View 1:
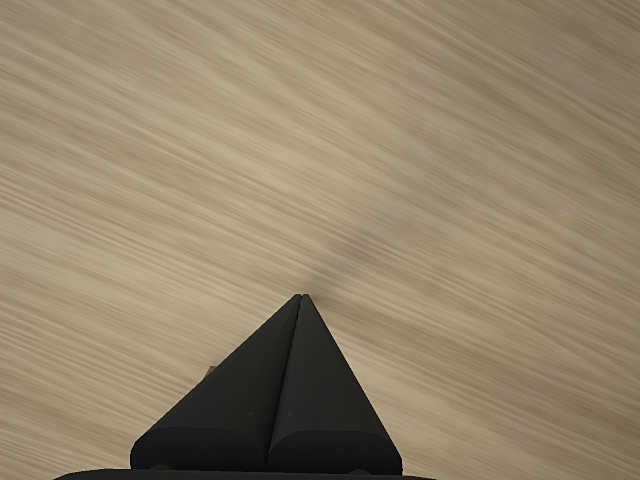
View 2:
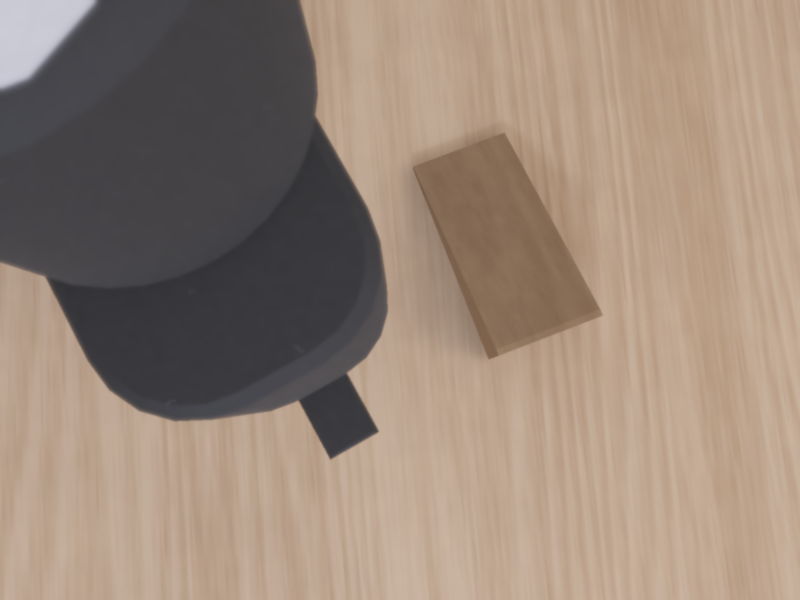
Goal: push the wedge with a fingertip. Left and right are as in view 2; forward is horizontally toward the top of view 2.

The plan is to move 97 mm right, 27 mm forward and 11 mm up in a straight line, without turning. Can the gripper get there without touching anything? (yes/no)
no
